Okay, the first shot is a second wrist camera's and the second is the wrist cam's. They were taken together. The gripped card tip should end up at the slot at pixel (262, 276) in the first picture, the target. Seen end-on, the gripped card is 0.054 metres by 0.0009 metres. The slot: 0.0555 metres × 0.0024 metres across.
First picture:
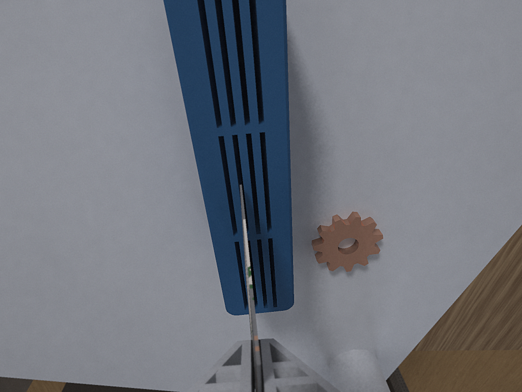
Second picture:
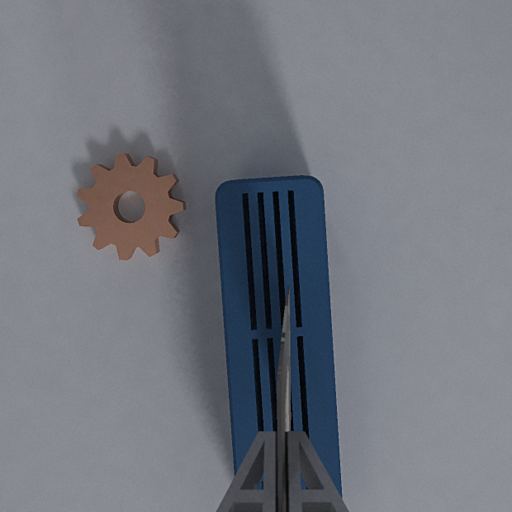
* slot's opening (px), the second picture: x=264, y=261
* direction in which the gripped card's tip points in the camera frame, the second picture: [0.05, -0.05, 1.00]
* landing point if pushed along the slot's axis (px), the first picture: x=243, y=227
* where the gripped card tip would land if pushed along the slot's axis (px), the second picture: x=289, y=349
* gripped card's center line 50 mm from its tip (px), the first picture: x=250, y=310
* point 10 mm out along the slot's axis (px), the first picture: x=263, y=289
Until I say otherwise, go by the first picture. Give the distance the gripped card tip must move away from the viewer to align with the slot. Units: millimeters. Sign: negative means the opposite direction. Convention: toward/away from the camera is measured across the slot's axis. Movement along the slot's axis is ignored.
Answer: 36.3
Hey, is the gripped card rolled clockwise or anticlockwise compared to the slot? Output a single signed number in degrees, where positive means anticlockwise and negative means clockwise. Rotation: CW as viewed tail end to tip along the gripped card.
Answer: -3
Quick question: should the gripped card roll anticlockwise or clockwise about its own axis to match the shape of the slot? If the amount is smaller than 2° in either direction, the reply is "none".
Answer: anticlockwise
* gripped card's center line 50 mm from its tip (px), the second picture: x=285, y=416
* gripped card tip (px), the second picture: x=289, y=352
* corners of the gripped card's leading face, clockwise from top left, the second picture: x=287, y=288, x=289, y=288, x=290, y=414, x=288, y=414
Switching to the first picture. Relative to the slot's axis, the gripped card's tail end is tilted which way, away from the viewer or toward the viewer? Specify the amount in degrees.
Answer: 0°
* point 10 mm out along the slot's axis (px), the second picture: x=263, y=265
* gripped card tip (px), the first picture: x=243, y=230
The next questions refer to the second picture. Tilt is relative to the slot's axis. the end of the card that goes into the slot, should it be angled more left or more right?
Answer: left
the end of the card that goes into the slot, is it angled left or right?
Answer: right
